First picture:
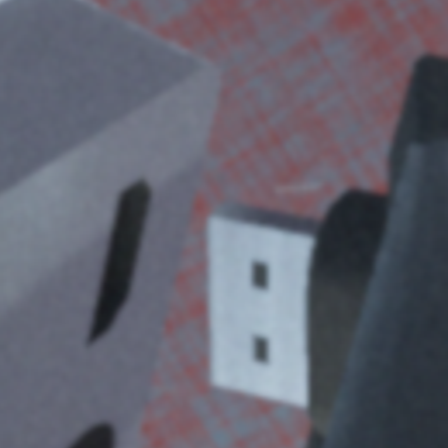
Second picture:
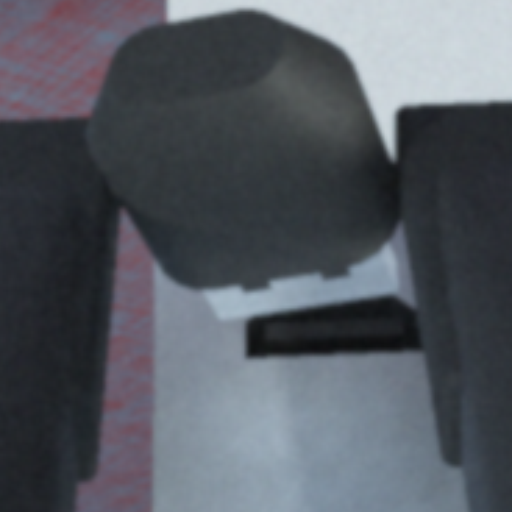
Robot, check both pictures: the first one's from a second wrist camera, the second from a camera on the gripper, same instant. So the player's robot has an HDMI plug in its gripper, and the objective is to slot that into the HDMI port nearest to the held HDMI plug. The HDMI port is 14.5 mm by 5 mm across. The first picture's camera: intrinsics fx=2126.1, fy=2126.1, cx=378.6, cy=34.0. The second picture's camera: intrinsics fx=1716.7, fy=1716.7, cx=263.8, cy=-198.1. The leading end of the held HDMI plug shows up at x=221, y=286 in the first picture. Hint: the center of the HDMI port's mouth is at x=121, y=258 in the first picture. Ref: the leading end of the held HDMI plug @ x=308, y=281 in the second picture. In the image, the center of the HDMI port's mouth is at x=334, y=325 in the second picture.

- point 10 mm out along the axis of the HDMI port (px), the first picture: x=231, y=318
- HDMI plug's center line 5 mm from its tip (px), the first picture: x=282, y=300
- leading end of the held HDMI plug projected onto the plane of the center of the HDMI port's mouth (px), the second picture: x=307, y=325
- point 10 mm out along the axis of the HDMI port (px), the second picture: x=336, y=272
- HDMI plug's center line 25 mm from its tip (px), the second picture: x=216, y=98
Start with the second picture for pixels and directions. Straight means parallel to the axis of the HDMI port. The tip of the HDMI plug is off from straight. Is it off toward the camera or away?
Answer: toward
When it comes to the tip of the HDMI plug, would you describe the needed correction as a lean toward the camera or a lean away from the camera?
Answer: Away
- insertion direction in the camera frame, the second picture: [0.01, 0.63, 0.77]
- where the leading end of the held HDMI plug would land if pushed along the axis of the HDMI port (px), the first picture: x=127, y=235
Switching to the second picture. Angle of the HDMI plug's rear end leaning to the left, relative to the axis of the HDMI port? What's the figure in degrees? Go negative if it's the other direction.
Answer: 14.7
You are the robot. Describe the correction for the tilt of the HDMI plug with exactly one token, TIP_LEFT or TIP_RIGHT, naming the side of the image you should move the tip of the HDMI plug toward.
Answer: TIP_LEFT
